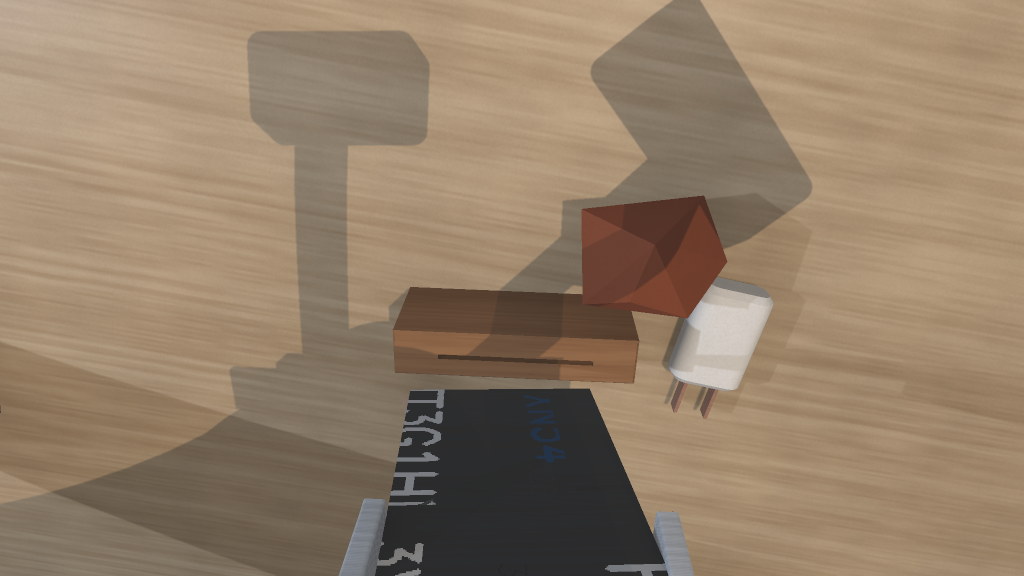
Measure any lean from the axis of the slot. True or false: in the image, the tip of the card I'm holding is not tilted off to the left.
False
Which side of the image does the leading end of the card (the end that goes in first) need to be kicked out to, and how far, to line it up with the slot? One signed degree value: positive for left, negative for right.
-5°
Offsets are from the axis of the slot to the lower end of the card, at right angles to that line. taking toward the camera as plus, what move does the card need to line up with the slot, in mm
-10 mm
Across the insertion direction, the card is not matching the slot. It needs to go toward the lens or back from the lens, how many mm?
Back from the lens, 10 mm.
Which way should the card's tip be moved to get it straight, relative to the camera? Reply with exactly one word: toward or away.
toward
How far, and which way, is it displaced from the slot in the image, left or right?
4 mm left
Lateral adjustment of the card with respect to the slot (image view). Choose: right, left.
Right
